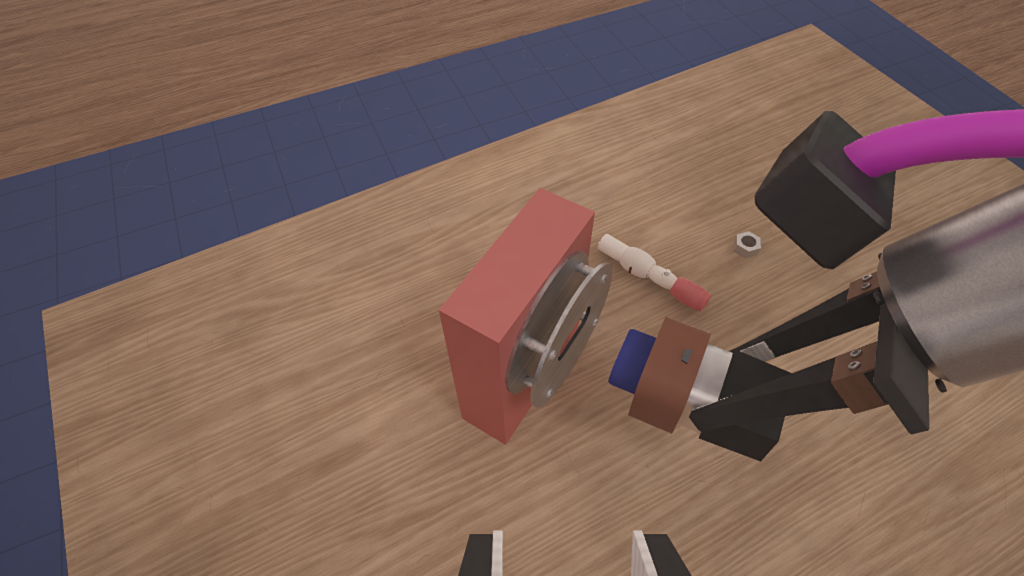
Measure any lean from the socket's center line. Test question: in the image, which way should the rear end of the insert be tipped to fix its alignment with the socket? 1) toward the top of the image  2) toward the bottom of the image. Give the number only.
2
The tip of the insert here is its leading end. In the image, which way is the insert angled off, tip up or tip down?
Tip down
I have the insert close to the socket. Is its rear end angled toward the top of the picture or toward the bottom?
Top
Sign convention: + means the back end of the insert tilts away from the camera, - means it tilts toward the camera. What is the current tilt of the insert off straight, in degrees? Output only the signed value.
+2
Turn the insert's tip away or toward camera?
away
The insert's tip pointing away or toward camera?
toward
